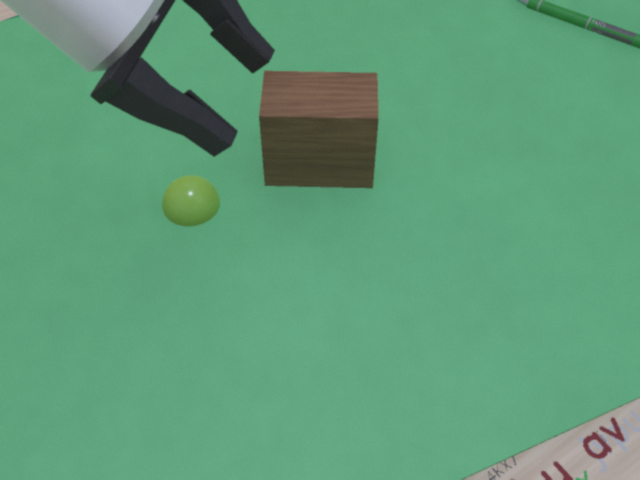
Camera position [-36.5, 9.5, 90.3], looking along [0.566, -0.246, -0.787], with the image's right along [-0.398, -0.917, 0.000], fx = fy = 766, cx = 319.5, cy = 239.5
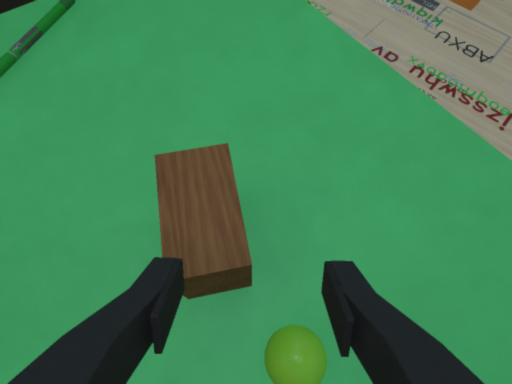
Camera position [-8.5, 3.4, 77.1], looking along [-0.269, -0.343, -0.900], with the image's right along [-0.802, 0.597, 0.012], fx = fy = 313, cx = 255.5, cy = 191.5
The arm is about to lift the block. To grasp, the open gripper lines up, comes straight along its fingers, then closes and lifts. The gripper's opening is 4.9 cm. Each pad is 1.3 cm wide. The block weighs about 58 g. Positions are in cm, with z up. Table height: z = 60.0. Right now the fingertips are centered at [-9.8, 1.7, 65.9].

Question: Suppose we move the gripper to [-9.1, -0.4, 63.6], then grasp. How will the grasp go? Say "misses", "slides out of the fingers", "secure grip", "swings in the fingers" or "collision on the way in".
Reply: secure grip

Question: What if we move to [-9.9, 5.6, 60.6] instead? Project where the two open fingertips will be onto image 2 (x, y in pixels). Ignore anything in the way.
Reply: [252, 365] and [358, 367]

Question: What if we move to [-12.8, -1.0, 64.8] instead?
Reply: [216, 187] and [327, 189]

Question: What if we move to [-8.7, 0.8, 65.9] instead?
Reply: [144, 273] and [282, 276]

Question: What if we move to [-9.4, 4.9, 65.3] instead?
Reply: [227, 363] and [374, 365]

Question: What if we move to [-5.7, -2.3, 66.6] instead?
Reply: [13, 246] and [158, 249]

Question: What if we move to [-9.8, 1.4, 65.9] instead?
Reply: [180, 268] and [317, 270]
